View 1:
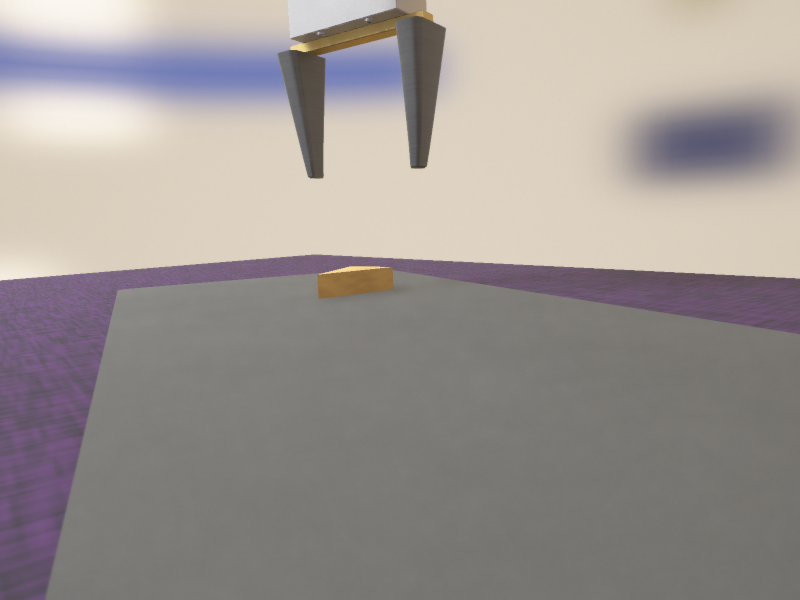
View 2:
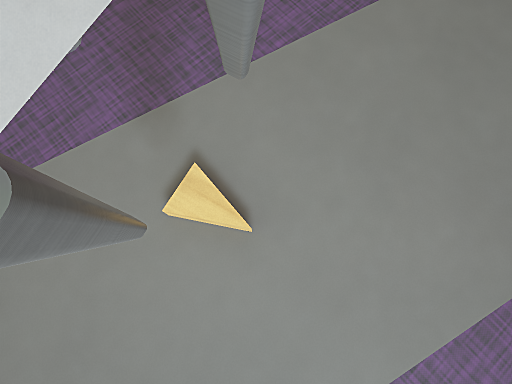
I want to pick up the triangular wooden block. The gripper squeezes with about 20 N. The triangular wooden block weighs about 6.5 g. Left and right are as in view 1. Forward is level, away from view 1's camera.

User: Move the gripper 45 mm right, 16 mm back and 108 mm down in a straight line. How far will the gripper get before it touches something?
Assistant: About 61 mm
